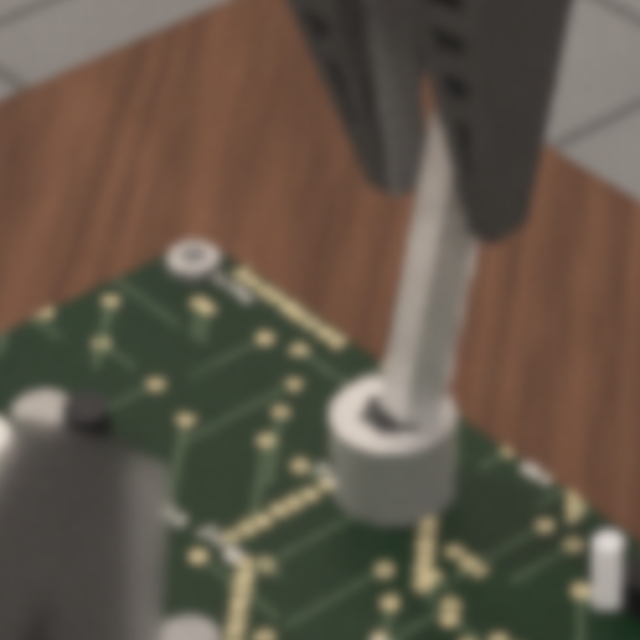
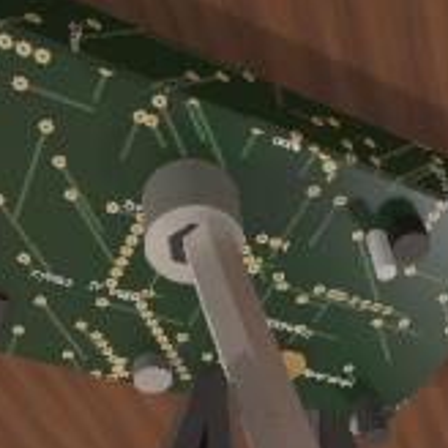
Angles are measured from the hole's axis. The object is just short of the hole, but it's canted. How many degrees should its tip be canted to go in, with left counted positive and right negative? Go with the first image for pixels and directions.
-8.9°
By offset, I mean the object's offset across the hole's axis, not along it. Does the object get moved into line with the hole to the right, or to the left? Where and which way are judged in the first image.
left
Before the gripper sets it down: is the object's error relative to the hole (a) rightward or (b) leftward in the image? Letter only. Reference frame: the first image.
a
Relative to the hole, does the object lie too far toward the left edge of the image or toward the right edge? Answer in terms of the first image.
It lies too far toward the right edge.
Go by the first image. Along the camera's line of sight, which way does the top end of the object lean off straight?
Toward the camera
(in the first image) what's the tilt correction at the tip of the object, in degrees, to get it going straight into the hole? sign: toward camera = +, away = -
+1.5°
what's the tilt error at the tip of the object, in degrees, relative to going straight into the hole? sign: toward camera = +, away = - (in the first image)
-1.5°
